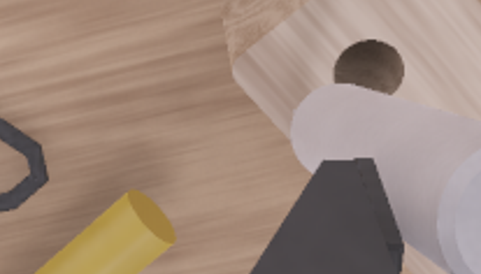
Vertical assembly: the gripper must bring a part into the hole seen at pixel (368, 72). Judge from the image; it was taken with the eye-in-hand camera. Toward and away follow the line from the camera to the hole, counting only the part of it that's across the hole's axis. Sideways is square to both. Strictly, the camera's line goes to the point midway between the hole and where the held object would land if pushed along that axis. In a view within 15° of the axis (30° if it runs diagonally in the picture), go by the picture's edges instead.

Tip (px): (299, 112)
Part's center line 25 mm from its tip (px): (330, 127)
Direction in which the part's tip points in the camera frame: [0.00, -0.07, 1.00]
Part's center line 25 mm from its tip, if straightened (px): (321, 190)
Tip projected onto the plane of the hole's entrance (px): (297, 105)
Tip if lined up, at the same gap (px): (371, 79)
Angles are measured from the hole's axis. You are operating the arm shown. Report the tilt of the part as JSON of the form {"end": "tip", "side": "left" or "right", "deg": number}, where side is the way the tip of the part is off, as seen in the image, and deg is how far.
{"end": "tip", "side": "left", "deg": 9}
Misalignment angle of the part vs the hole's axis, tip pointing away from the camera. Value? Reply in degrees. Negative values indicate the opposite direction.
18
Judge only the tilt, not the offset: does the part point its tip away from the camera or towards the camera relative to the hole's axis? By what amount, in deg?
18° away
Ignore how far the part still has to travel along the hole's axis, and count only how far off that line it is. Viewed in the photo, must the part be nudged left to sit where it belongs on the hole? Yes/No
No
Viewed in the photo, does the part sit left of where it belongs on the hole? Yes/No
Yes
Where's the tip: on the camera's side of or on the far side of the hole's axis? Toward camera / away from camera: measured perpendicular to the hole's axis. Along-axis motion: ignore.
Far side
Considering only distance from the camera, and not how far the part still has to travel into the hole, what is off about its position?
It is too far from the camera
